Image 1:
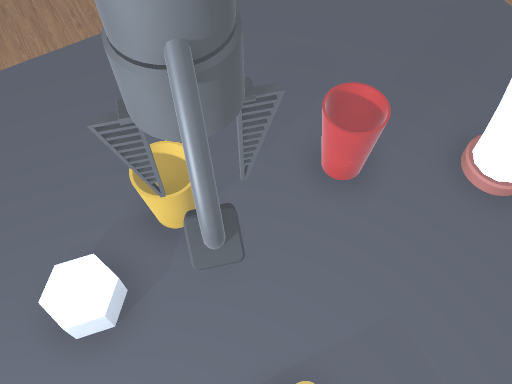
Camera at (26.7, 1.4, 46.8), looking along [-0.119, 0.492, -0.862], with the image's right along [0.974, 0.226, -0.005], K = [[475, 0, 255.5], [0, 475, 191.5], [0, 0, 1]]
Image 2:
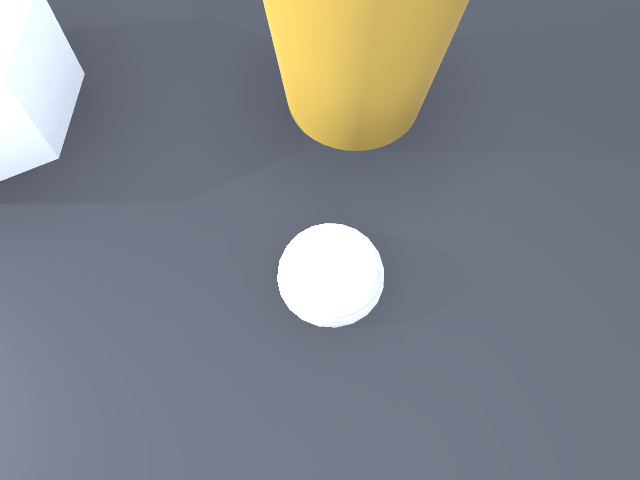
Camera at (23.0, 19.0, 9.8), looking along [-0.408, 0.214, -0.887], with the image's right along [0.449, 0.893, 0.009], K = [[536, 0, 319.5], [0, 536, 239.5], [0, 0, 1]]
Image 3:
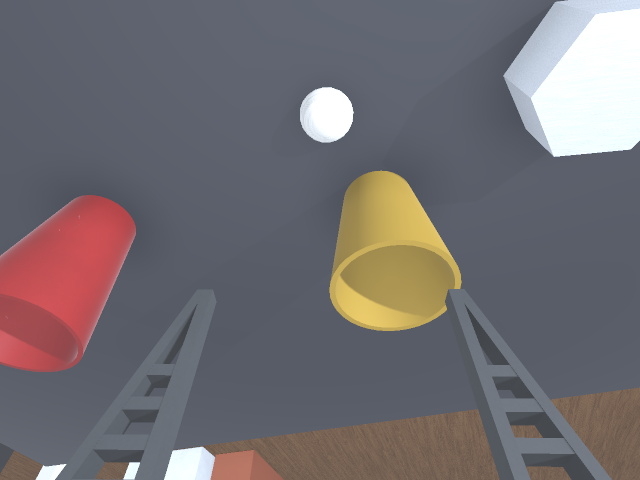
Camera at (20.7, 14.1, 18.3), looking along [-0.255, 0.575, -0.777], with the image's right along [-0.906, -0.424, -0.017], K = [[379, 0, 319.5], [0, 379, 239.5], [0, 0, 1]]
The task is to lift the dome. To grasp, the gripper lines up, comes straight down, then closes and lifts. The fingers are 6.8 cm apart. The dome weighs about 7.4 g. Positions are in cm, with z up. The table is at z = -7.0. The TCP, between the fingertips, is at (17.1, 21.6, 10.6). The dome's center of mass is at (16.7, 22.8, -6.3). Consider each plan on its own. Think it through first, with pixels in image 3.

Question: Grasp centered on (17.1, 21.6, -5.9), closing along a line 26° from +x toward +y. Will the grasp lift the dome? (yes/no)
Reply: Open fingertips: (275, 102) and (382, 100)
Their height above the table: 1.1 cm
Way in: clear.
The fingers overlap it by 0.4 cm from their tips.
They meet a corner or a slope.
That's too steep for friction to hold.
Answer: no

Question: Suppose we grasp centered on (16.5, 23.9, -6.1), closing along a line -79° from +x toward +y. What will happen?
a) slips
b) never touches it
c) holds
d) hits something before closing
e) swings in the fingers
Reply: Open fingertips: (310, 178) and (335, 85)
Their height above the table: 0.9 cm
Way in: the body of the gripper hits the cup at (452, 261).
Answer: d

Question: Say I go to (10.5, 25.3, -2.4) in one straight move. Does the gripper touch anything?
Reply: Path of the gripper's tip: (329, 295) to (393, 214)
Height above the table: 17.6 cm to 4.6 cm
After 14.2 cm, a finger hits the cup at (339, 265).
Answer: Yes.
